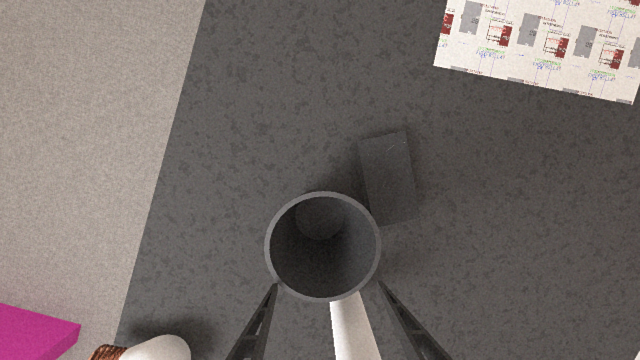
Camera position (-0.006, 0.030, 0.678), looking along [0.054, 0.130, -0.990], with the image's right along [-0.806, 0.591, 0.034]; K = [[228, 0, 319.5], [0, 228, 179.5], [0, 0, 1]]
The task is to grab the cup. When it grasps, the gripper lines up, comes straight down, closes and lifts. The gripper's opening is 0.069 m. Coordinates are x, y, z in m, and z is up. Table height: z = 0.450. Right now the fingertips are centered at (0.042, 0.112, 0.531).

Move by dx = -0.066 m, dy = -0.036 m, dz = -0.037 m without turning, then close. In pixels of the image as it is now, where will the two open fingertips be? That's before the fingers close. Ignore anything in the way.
(322, 181) and (406, 180)

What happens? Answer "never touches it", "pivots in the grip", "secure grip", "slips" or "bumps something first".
bumps something first
